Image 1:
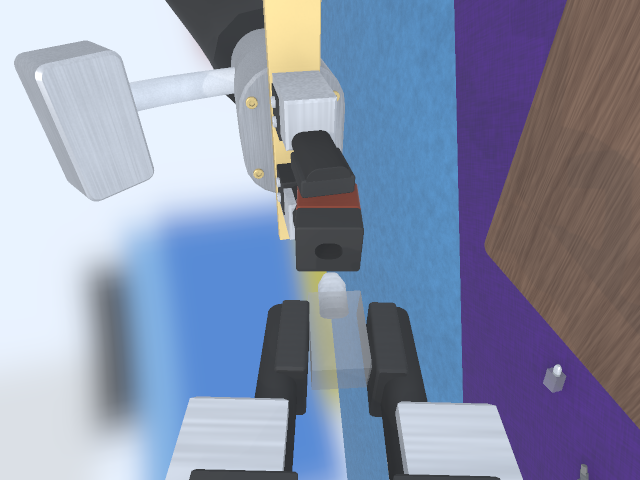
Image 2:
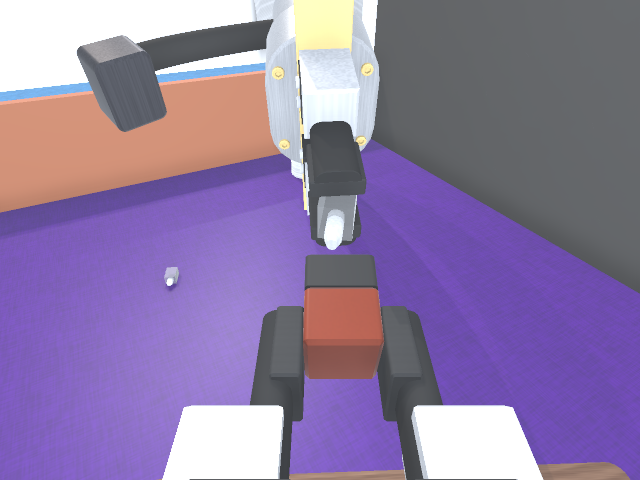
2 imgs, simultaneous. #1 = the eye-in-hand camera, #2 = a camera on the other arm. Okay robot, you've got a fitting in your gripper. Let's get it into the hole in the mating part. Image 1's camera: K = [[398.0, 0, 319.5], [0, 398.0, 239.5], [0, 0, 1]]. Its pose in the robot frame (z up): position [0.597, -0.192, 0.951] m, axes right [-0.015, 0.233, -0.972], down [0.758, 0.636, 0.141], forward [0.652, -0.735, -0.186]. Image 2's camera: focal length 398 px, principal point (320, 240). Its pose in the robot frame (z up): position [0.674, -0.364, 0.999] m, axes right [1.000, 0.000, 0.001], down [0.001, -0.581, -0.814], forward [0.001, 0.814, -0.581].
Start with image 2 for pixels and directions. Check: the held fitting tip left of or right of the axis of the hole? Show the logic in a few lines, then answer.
Tip at (331, 244), hole at (338, 276)
Gap along the axis ≈ 12.0 mm
Pushed straight in, it lands at (332, 277)
Its miss has a component of 6.2 px left
Scale that way ≈ 3.55 px/mm
Offset = 6.2 / 3.55 = 1.7 mm
So: left
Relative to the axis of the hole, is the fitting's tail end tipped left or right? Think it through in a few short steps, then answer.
Tip at (331, 244)
20 mm back along its center line: (338, 202)
If it were straight, that would be at (330, 199)
The difference has a component of 8.2 px right
At about 2.98 px/mm, that's 8.2 / 2.98 = 2.8 mm
Its tail end leans asin(2.8 / 20) = 8° that way, so its tip points left
So: right
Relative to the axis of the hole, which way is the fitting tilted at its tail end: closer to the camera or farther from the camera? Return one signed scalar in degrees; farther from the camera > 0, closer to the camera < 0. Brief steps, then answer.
Tip at (331, 244)
20 mm back along its center line: (338, 202)
If it were straight, that would be at (330, 199)
The difference has a component of 2.6 px farther from the camera
At about 2.19 px/mm, that's 2.6 / 2.19 = 1.2 mm
Its tail end leans asin(1.2 / 20) = 3° that way, so its tip points closer to the camera
So: +3
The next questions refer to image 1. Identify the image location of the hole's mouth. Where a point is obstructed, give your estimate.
(328, 251)
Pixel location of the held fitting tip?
(330, 275)
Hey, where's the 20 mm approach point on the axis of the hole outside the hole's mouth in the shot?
(331, 301)
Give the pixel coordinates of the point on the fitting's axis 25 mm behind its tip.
(338, 360)
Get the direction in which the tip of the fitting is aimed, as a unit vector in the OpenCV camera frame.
[-0.06, -0.75, 0.66]
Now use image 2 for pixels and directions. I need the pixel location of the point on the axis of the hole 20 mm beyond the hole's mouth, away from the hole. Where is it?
(336, 225)
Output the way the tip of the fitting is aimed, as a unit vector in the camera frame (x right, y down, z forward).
[-0.14, 0.70, -0.70]
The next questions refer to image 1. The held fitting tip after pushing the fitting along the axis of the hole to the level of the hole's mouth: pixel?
(329, 247)
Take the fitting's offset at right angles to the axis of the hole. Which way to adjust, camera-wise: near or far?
Far.
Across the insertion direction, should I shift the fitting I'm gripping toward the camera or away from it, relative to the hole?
I should shift it away from the camera.
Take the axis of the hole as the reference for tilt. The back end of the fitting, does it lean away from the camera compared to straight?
Yes
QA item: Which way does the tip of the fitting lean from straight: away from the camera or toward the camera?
The tip leans 8° toward the camera.
